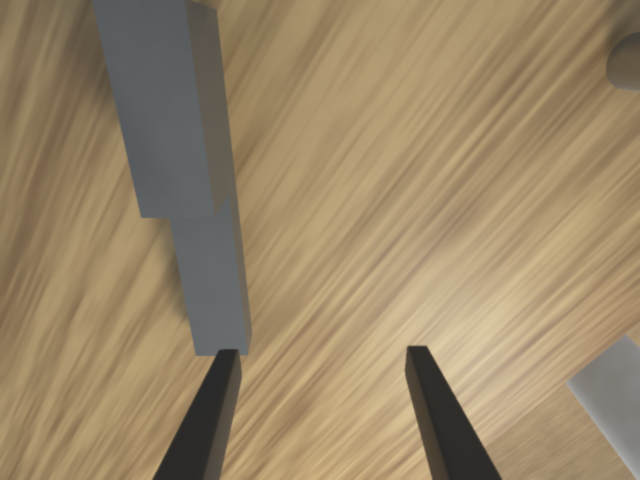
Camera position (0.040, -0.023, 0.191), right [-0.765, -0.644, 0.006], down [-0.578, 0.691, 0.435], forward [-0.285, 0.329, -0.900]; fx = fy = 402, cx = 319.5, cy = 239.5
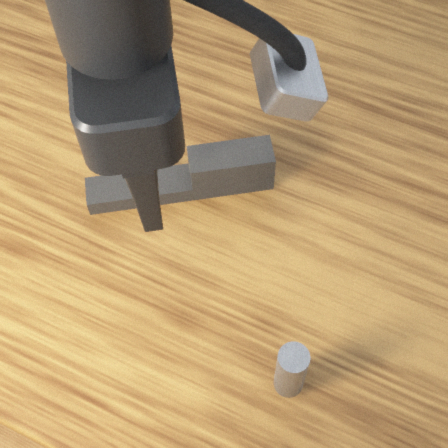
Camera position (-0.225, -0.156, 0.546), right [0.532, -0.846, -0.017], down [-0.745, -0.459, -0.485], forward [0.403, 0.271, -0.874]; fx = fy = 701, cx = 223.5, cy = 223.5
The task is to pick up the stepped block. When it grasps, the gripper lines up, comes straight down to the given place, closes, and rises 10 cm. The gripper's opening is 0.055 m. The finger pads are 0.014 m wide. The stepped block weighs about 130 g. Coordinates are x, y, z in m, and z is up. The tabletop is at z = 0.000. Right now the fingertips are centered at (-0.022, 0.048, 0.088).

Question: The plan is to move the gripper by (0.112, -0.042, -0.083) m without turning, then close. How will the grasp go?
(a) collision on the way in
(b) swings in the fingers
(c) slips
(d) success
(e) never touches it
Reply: d

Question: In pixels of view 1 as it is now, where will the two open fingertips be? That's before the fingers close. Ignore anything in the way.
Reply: (109, 21) and (244, 18)
